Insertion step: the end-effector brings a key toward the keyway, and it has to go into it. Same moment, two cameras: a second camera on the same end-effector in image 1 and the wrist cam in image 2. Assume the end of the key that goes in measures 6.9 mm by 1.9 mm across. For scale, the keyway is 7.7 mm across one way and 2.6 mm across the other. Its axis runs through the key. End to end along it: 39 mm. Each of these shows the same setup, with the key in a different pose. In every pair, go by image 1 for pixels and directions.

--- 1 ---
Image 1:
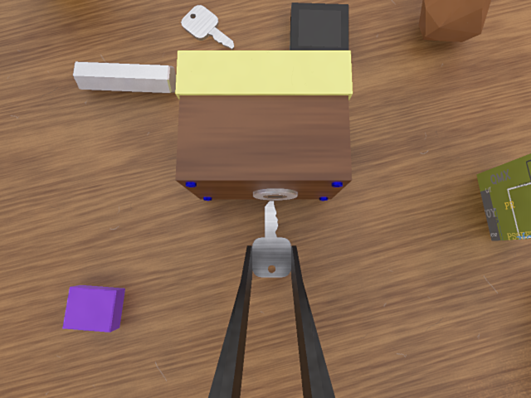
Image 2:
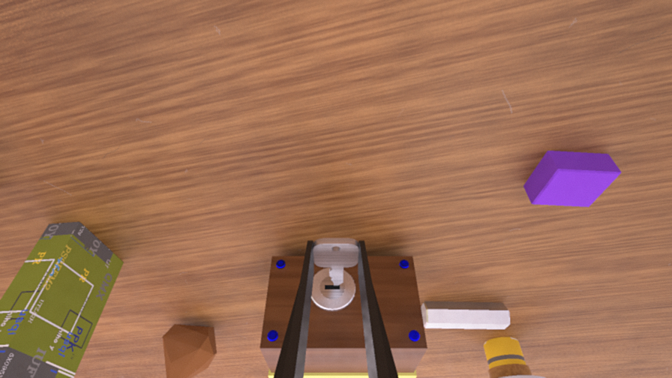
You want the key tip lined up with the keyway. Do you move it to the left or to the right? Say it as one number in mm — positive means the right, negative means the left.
1.8
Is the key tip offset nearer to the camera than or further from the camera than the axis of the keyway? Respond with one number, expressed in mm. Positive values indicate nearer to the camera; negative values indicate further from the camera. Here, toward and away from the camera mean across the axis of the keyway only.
-0.8
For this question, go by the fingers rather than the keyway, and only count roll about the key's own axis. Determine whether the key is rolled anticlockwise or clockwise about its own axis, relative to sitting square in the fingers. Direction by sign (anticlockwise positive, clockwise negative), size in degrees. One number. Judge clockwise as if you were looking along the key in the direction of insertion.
0
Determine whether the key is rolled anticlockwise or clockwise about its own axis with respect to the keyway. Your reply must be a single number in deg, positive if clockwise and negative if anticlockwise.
0
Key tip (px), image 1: [271, 201]
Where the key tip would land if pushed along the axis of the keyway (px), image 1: [271, 196]

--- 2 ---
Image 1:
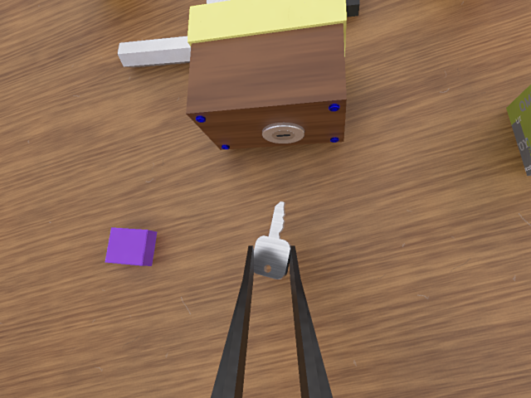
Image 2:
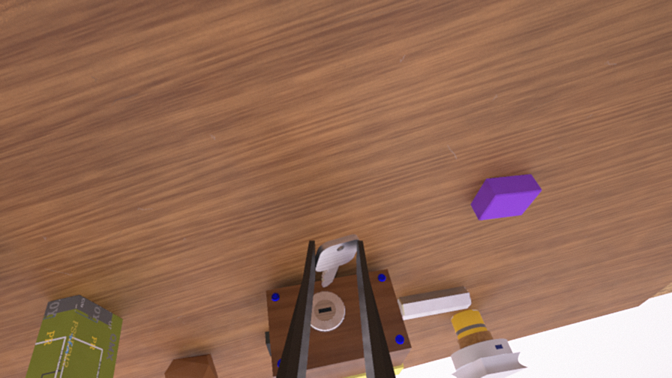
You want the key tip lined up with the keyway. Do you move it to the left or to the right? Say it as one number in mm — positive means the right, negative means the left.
0.1
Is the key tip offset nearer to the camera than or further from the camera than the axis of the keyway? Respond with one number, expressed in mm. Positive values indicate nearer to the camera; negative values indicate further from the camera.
1.3
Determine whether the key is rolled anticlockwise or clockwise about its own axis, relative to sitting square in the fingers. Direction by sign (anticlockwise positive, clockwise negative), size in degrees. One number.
26
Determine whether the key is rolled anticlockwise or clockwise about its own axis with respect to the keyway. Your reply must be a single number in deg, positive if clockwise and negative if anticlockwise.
-15
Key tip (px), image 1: [282, 202]
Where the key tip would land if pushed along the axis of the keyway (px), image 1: [283, 134]

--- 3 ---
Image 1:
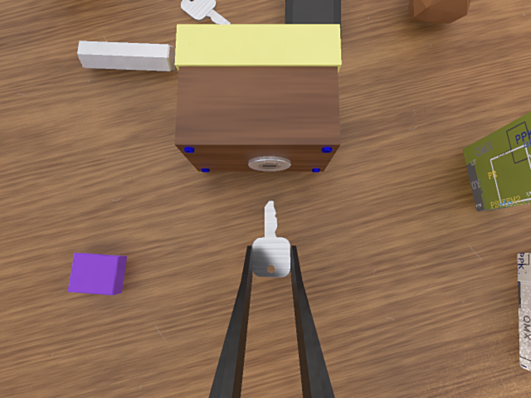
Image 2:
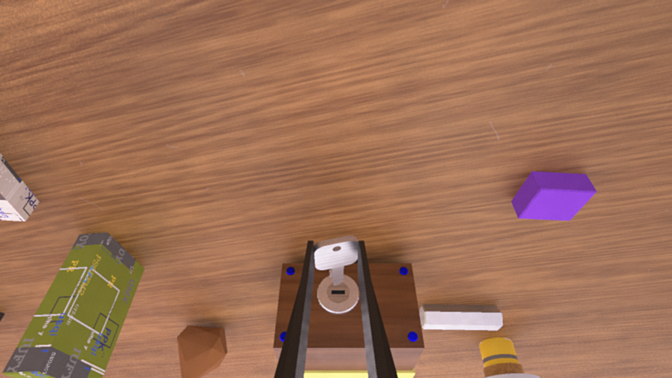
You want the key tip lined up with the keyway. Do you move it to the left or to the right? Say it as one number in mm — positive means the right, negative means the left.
-1.2
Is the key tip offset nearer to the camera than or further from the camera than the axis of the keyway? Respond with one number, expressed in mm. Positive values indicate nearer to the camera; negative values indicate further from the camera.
5.3
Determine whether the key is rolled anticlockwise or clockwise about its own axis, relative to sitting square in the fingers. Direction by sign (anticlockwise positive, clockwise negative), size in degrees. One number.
13
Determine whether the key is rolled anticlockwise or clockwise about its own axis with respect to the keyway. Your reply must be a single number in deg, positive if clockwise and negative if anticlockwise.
-13
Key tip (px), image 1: [271, 201]
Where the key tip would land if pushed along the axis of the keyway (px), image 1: [271, 163]

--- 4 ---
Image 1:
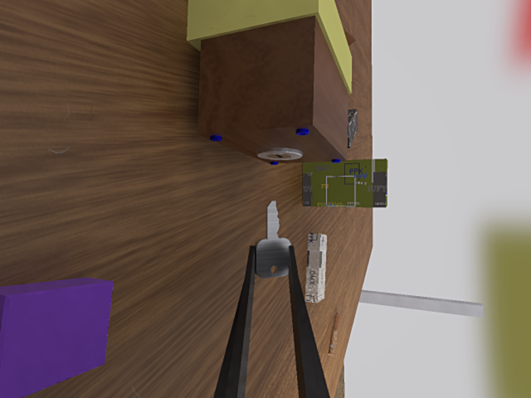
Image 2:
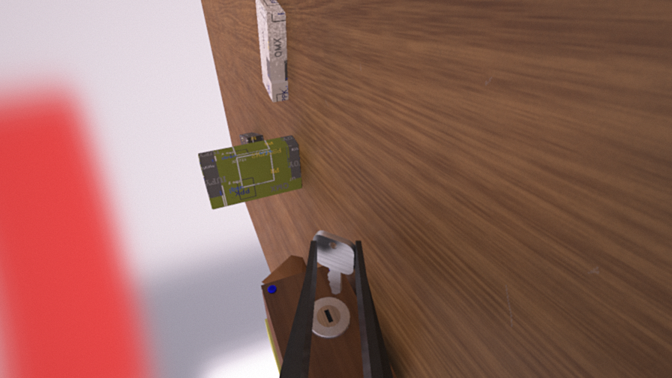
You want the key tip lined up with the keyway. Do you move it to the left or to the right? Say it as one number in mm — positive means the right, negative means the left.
2.6
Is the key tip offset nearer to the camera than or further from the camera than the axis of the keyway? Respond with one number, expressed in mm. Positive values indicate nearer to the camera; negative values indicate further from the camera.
0.3
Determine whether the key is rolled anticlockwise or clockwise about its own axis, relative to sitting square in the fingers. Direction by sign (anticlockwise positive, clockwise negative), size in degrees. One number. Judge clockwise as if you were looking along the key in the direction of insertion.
-26
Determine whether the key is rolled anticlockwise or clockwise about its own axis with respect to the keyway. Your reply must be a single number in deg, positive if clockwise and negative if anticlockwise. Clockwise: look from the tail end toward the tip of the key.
-41
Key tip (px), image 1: [273, 200]
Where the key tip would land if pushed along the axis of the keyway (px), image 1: [274, 156]

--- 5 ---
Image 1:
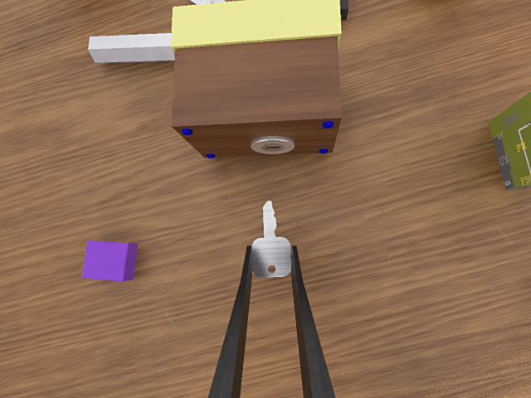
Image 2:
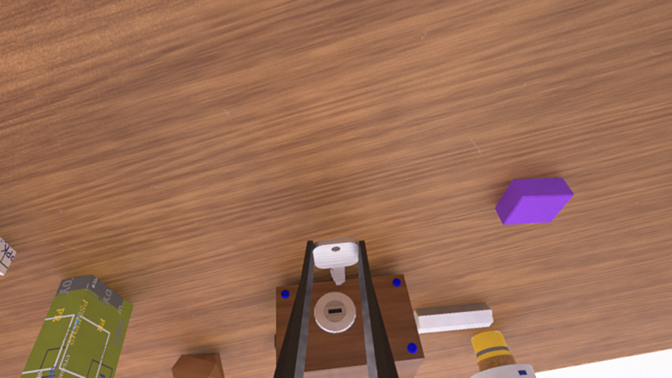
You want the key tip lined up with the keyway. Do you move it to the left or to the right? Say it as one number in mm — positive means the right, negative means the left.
1.9
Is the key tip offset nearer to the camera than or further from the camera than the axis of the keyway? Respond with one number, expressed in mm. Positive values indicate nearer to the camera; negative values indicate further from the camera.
-2.4
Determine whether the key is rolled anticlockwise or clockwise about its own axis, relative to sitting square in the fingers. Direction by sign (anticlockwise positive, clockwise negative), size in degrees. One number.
6
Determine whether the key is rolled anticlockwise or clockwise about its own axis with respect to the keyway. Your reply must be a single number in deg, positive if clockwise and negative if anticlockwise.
0
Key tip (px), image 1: [269, 201]
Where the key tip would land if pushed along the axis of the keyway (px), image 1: [269, 149]
